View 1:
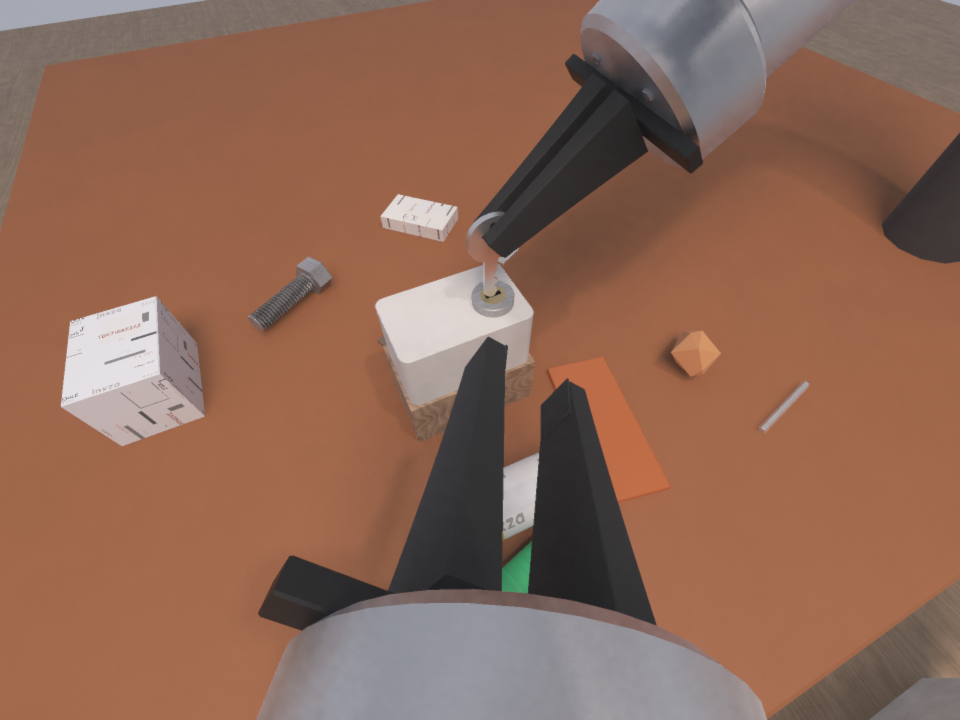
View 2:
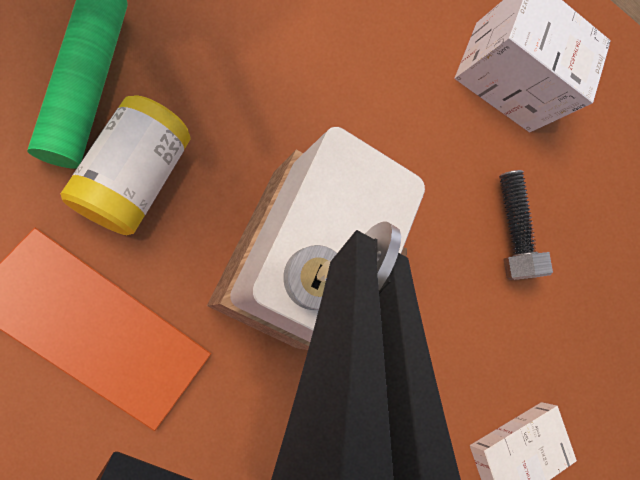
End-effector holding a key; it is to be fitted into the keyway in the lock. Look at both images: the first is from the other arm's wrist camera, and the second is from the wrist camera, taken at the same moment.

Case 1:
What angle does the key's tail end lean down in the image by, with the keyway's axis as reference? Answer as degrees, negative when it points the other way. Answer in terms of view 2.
0
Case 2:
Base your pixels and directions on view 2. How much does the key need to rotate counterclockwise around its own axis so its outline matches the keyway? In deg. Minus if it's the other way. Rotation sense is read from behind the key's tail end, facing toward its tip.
0
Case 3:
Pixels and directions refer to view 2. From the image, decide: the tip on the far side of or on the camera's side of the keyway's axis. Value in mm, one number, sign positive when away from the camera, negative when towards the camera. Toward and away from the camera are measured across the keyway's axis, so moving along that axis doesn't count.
0.7
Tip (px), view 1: [491, 294]
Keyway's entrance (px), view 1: [493, 294]
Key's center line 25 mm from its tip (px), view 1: [491, 259]
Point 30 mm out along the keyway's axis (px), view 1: [493, 251]
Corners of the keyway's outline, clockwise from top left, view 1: [484, 295], [499, 290], [501, 293], [486, 298]
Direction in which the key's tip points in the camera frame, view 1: [0.01, 0.59, 0.81]
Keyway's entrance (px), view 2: [319, 276]
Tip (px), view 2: [320, 274]
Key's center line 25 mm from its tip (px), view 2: [349, 267]
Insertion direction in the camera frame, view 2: [-0.36, 0.15, 0.92]
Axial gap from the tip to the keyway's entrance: 0.2 mm
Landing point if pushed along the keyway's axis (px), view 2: [320, 274]
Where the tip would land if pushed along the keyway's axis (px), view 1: [491, 295]
